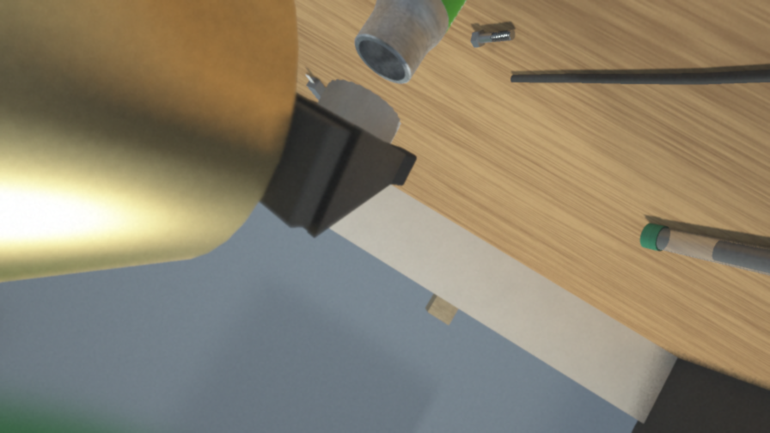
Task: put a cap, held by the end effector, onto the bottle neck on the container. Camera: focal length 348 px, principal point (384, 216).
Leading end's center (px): (364, 106)
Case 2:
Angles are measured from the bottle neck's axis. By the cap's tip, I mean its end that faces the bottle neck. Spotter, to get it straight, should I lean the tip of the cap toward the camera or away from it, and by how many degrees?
Toward the camera, 3.5°
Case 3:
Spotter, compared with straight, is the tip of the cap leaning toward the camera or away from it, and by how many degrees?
Away from the camera, 3.5°
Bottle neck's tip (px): (381, 61)
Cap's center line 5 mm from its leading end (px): (358, 117)
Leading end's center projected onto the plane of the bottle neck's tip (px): (388, 68)
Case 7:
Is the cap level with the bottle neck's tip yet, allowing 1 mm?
No
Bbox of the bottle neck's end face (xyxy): [354, 36, 409, 83]
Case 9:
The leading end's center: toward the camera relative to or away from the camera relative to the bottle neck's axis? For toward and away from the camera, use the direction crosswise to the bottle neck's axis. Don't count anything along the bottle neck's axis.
Away
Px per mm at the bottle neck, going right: 2.7
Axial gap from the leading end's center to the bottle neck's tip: 18.0 mm
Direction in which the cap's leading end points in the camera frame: [0.45, -0.89, 0.13]
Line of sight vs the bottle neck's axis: 65.2°
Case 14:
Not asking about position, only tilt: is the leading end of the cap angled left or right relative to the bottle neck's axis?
Left
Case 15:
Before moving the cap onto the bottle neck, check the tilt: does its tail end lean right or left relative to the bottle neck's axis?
Right
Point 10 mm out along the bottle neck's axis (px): (368, 82)
